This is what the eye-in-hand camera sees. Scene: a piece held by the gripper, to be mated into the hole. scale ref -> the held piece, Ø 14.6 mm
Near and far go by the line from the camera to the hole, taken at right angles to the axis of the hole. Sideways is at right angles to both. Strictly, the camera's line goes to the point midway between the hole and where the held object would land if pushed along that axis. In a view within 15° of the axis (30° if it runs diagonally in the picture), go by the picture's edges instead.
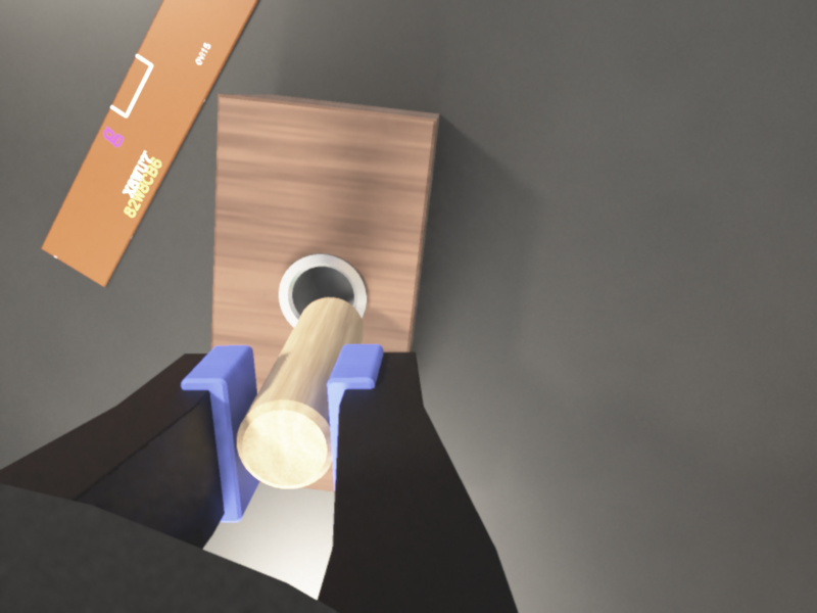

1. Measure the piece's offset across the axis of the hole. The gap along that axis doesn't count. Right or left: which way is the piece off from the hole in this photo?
It's off to the right.
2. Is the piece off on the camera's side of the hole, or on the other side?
the other side
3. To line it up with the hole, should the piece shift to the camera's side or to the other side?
the camera's side
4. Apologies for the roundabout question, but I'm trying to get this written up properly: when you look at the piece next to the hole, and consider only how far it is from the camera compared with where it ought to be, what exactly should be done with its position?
Move it closer to the camera
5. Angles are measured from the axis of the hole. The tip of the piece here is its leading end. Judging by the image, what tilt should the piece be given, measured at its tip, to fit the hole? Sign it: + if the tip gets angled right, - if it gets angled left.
2°
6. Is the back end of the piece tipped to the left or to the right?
right
